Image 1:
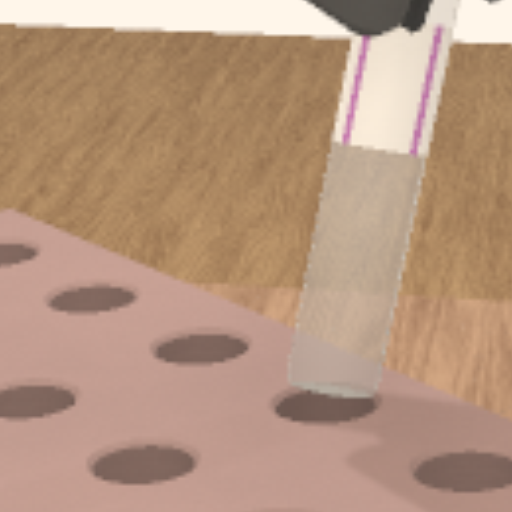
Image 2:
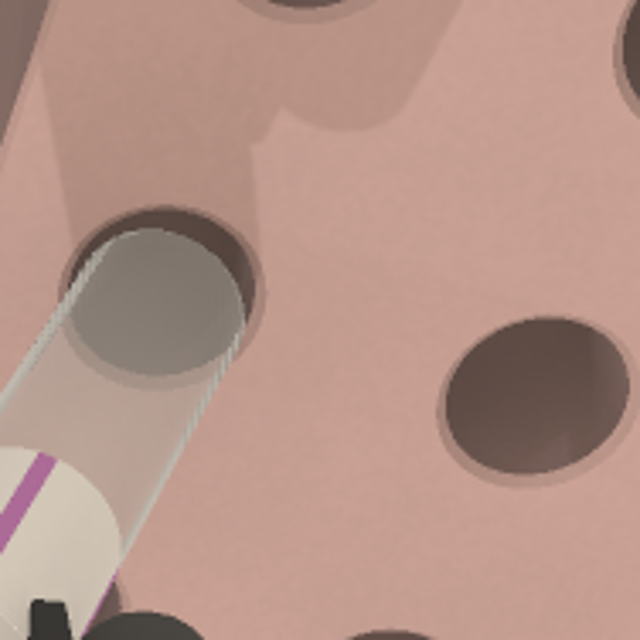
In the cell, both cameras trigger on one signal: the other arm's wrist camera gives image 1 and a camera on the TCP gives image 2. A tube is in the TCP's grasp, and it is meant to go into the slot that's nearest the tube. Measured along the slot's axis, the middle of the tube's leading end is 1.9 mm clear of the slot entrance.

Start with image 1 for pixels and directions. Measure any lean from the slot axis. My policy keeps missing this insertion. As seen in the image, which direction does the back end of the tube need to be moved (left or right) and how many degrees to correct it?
Left, 12 degrees
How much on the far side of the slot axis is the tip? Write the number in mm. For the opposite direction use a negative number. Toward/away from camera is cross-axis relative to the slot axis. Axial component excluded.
0
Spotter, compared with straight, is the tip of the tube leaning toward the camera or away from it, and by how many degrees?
Toward the camera, 15°
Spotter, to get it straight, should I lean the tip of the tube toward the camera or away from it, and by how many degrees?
Away from the camera, 15°
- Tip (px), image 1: (330, 389)
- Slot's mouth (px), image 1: (325, 402)
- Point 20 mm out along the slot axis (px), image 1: (324, 249)
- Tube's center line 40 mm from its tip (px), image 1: (397, 61)
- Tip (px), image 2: (164, 303)
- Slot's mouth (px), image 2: (161, 299)
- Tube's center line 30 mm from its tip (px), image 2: (25, 536)
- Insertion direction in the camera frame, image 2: [0.01, -0.67, 0.74]
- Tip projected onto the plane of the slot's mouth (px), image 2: (162, 289)
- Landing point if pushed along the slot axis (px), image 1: (330, 403)
